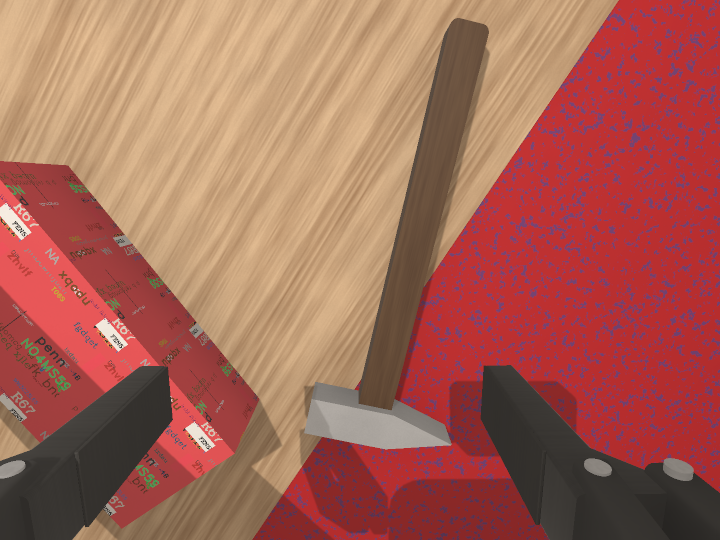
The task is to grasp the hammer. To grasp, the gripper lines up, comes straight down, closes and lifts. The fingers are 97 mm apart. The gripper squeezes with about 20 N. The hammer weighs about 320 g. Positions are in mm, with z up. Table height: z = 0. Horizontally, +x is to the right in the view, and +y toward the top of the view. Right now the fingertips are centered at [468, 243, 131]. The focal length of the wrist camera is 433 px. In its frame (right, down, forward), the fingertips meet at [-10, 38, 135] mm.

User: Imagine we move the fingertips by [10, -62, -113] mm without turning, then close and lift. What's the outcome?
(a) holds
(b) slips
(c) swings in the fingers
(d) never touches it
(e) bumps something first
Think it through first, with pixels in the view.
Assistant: Open fingertips: [276, 399] and [439, 399]
Their height above the table: 19 mm
Way in: clear.
The fingers overlap it by 4 mm from their tips.
They meet a corner or a slope.
That's too steep for friction to hold.
Answer: b

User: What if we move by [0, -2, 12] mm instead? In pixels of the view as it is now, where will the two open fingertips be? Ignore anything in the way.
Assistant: [153, 420] and [493, 419]
